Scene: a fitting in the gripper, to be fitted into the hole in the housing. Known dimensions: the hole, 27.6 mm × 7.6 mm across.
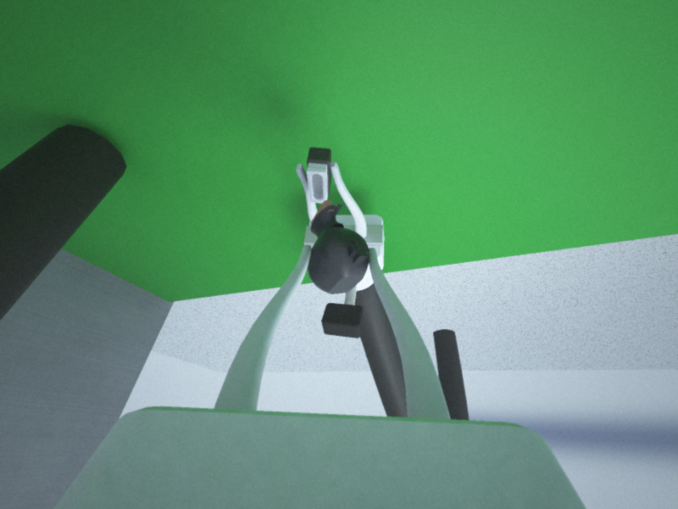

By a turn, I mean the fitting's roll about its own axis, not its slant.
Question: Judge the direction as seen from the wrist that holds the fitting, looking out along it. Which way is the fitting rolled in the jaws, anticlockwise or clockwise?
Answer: clockwise
